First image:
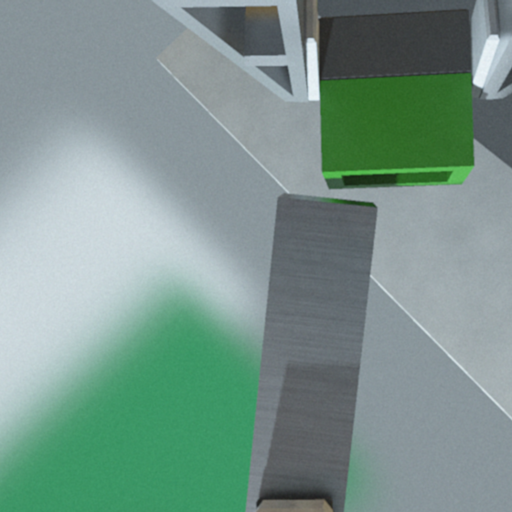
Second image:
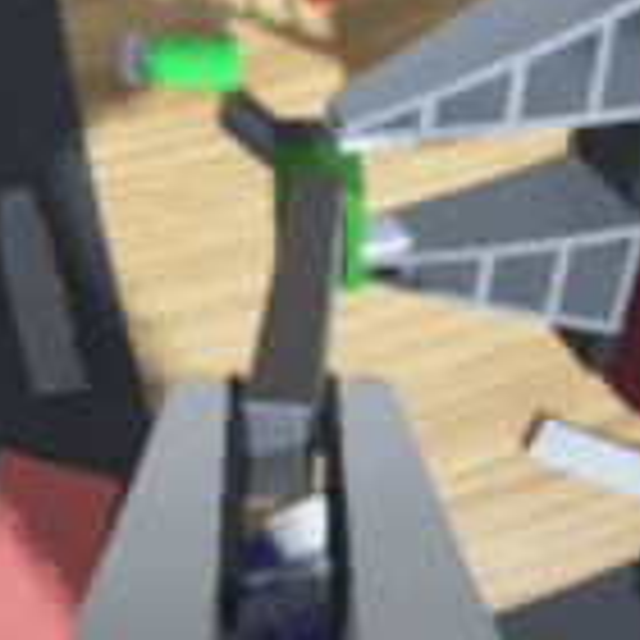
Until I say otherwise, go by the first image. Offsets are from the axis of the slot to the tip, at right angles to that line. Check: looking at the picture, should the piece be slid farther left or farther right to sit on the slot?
Farther right

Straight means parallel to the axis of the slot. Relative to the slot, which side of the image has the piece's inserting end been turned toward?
Right

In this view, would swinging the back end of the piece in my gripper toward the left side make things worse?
Yes

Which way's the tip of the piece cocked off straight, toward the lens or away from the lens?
Toward

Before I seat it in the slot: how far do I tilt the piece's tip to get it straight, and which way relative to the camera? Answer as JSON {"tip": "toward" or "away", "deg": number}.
{"tip": "away", "deg": 6}
